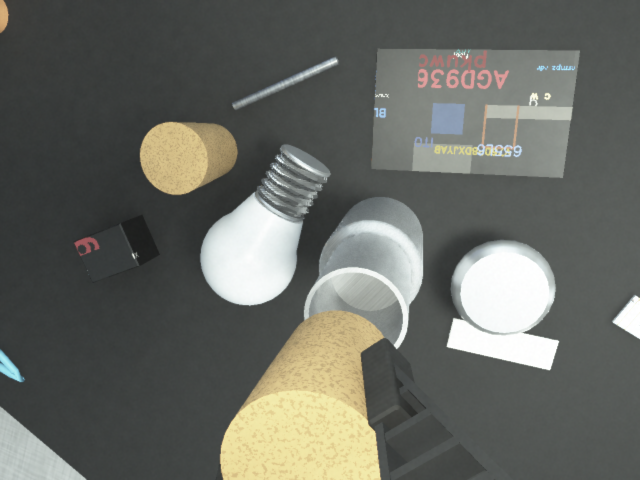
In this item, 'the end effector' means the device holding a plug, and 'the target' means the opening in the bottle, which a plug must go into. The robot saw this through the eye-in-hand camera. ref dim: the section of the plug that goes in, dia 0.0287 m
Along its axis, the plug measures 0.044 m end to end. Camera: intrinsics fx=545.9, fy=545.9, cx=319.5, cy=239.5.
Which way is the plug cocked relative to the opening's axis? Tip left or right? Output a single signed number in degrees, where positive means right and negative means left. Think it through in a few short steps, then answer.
Tip at (338, 360)
30 mm back along its center line: (318, 427)
If it were straight, that would be at (315, 428)
The difference has a component of 1.6 px right
At about 5.12 px/mm, that's 1.6 / 5.12 = 0.3 mm
Its tail end leans asin(0.3 / 30) = 1° that way, so its tip points left
So: -1
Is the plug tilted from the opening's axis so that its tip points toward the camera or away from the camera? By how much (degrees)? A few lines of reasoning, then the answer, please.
Tip at (338, 360)
30 mm back along its center line: (318, 427)
If it were straight, that would be at (315, 428)
The difference has a component of 2.4 px toward the camera
At about 4.41 px/mm, that's 2.4 / 4.41 = 0.5 mm
Its tail end leans asin(0.5 / 30) = 1° that way, so its tip points away from the camera
So: Away, 1 deg
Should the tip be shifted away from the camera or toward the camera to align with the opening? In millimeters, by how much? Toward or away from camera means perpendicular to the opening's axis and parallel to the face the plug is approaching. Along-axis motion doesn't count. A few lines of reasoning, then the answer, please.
Tip at (338, 360), opening at (355, 317)
Gap along the axis ≈ 32.7 mm
Pushed straight in, it lands at (354, 312)
Its miss has a component of 4.3 px toward the camera
Scale that way ≈ 3.03 px/mm
Offset = 4.3 / 3.03 = 1.4 mm
So: Away, 1.4 mm
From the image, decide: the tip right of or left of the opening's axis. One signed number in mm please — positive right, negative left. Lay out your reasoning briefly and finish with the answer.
Tip at (338, 360), opening at (355, 317)
Gap along the axis ≈ 32.7 mm
Pushed straight in, it lands at (354, 312)
Its miss has a component of 2.5 px left
Scale that way ≈ 3.28 px/mm
Offset = 2.5 / 3.28 = 0.8 mm
So: -0.8
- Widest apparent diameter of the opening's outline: 95 px
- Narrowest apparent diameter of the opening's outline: 87 px
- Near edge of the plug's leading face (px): (353, 313)
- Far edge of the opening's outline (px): (341, 358)
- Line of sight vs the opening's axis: 23 deg
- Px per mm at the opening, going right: 3.3
